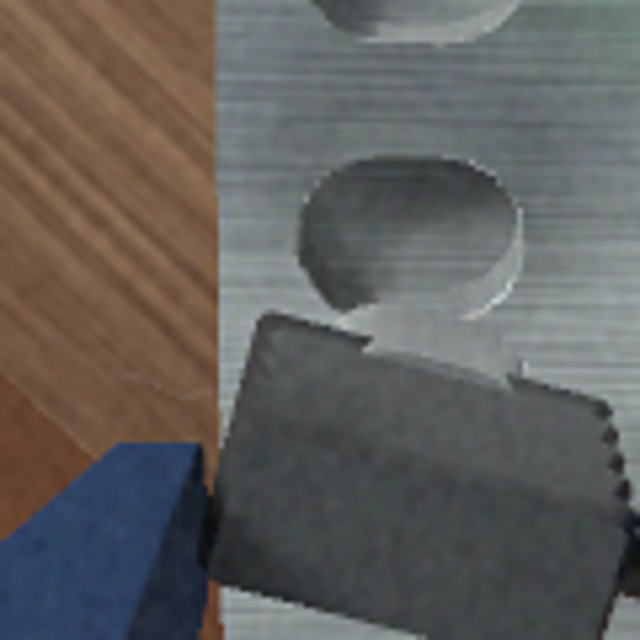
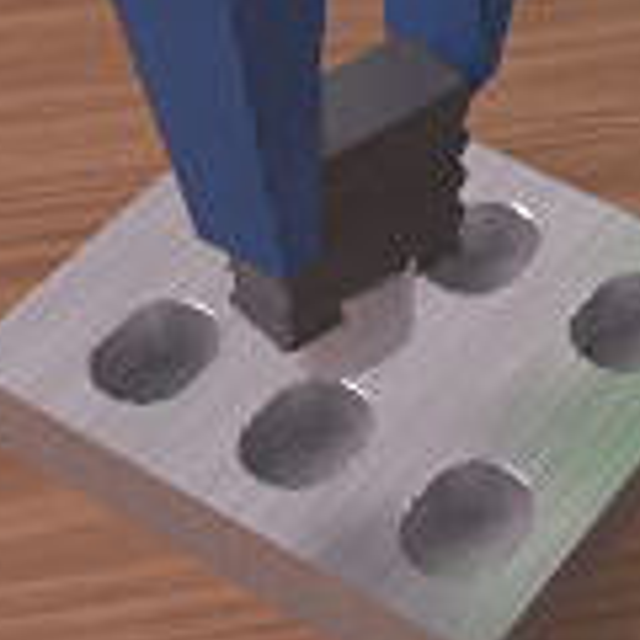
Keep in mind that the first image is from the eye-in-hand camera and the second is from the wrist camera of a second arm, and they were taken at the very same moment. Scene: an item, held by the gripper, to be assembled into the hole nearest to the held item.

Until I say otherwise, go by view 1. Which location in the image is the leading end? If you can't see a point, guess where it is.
(418, 384)
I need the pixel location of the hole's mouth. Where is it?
(410, 240)
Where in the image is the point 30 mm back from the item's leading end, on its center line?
(417, 524)
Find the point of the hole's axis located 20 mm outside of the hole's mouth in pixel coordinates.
(408, 301)
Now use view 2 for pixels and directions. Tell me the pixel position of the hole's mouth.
(306, 431)
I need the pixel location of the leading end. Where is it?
(348, 334)
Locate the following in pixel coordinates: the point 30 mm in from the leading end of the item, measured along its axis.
(346, 143)
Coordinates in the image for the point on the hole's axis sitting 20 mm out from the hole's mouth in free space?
(302, 326)
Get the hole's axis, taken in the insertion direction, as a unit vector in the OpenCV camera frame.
[-0.02, 0.60, 0.80]
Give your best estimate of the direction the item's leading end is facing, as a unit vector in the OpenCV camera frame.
[-0.02, 0.60, 0.80]
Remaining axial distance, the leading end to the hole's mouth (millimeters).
21.7 mm
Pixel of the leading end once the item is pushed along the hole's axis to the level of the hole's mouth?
(350, 448)
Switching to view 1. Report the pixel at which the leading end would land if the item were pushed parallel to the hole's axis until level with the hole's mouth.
(419, 310)
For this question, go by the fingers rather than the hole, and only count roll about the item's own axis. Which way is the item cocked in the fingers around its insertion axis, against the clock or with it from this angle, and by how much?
With the clock, 16°
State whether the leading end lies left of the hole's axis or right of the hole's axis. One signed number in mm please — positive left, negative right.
-0.8
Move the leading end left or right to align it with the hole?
Left
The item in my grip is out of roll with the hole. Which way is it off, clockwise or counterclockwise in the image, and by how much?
Clockwise, by 15°.
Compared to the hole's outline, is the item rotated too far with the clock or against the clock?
with
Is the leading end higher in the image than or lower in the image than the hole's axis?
Lower
